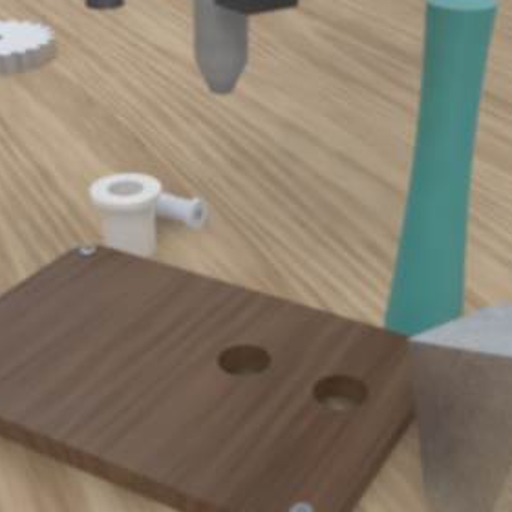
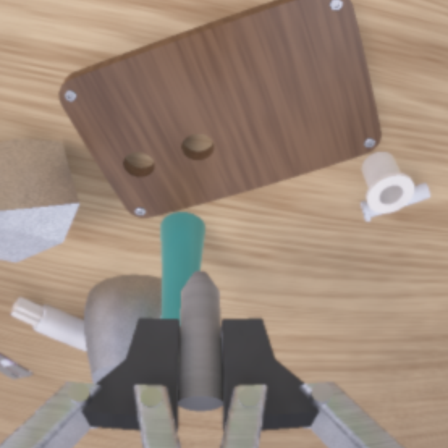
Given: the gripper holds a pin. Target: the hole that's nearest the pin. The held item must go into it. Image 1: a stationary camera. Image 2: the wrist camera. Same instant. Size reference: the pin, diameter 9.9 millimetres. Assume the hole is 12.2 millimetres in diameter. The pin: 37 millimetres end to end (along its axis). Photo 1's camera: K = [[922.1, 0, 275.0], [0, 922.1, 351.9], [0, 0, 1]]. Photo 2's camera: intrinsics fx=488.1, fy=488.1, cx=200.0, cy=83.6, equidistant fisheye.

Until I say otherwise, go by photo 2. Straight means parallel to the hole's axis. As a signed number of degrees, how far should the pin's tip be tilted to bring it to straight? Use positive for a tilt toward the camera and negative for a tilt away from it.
-2°
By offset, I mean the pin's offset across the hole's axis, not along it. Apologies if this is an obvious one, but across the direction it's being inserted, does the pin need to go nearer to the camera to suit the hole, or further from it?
further
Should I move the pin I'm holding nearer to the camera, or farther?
I should move it farther.
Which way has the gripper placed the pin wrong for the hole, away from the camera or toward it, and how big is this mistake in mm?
Toward the camera, 3.5 mm.
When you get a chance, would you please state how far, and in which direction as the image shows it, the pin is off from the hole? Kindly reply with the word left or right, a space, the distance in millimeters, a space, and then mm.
right 1.2 mm
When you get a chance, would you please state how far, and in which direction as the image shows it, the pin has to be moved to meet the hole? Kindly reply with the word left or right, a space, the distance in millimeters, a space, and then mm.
left 1.2 mm
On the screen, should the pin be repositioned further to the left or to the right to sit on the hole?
It should be repositioned further to the left.
